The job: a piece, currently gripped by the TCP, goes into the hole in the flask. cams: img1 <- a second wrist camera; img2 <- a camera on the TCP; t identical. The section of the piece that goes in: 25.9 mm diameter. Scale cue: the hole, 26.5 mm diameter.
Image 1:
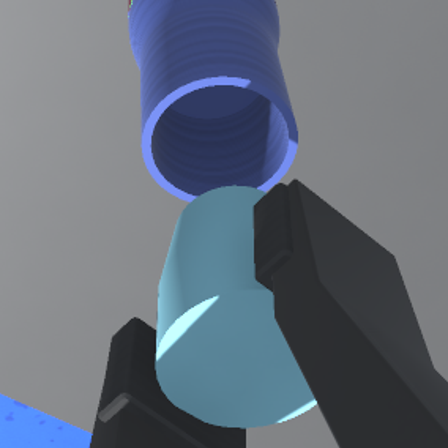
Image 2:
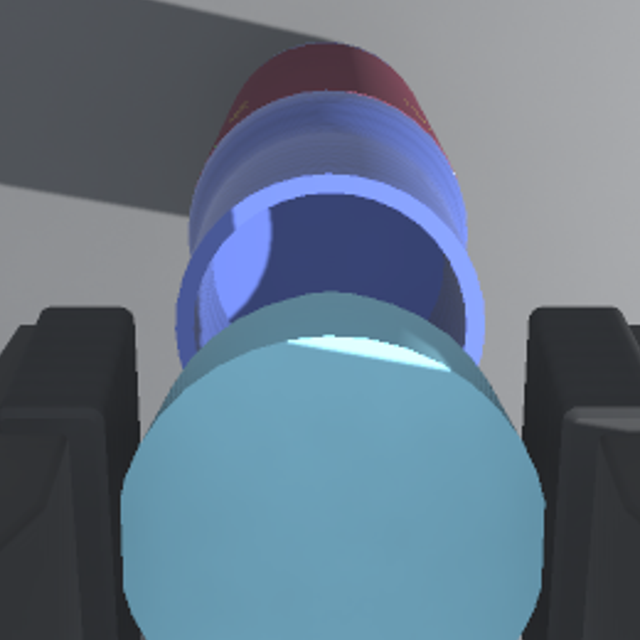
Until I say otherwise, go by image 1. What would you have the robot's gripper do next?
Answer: It's lined up and straight, so slide it straight in.
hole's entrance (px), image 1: [220, 143]
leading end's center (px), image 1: [232, 232]
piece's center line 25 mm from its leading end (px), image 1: [248, 345]
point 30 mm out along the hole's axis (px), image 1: [234, 250]
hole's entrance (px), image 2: [330, 327]
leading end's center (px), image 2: [331, 408]
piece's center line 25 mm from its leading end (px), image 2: [331, 527]
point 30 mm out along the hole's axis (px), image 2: [332, 426]
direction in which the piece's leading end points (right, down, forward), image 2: [0.01, -0.27, 0.96]
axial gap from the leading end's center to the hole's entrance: 25.5 mm
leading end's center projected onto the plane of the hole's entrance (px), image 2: [329, 327]
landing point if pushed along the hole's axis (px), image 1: [220, 143]
